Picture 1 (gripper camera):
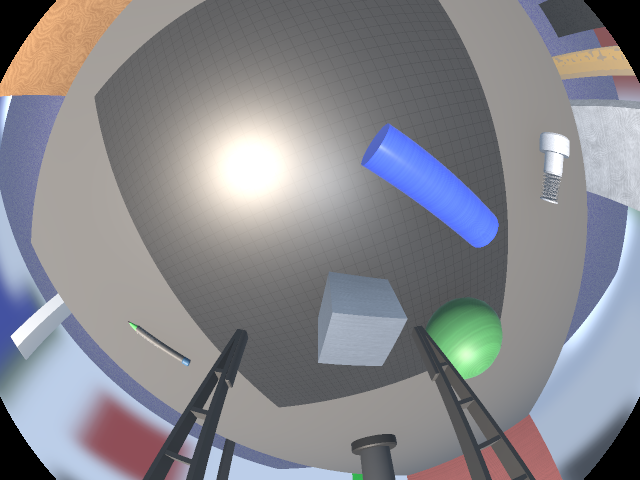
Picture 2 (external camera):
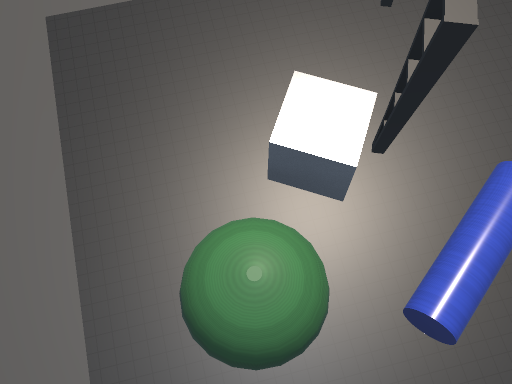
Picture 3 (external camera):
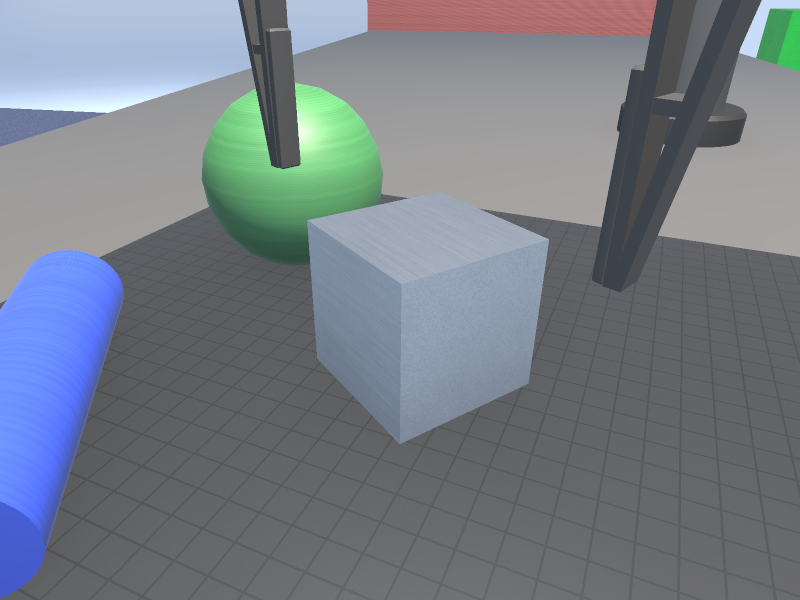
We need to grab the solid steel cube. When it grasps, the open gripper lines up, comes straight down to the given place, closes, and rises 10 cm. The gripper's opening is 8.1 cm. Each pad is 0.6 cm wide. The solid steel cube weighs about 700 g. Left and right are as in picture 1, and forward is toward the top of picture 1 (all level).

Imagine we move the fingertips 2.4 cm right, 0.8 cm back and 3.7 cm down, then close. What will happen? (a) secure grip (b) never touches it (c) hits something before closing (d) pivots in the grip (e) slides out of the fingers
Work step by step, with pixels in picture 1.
Open fingertips: [301, 302] and [422, 297]
Their height above the table: 2.4 cm
Way in: clear.
The fingers overlap it by 2.0 cm from their tips.
Width at the pads: 4.5 cm
Once gripped, the pads press on it about 5° from head-on.
Weight: about 700 g
Center of mass: [355, 319], 1.9 cm horizontally from the middle of where it's gripped
The pads can hold that.
Answer: a

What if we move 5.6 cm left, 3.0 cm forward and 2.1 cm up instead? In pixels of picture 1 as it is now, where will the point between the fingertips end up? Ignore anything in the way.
[180, 308]

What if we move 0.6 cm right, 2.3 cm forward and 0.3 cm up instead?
[348, 301]
